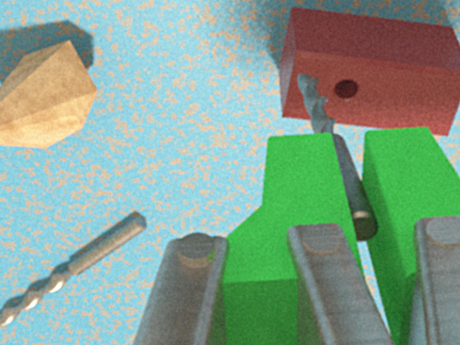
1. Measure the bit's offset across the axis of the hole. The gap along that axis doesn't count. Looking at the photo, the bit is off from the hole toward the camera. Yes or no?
Yes

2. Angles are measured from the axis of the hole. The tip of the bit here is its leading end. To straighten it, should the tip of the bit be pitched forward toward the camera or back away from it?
The tip should be pitched forward toward the camera.

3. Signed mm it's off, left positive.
8.0 mm

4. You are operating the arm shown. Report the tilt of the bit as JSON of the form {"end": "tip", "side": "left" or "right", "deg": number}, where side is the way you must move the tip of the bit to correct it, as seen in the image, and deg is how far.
{"end": "tip", "side": "right", "deg": 5}

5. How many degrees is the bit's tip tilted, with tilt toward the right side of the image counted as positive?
-5°
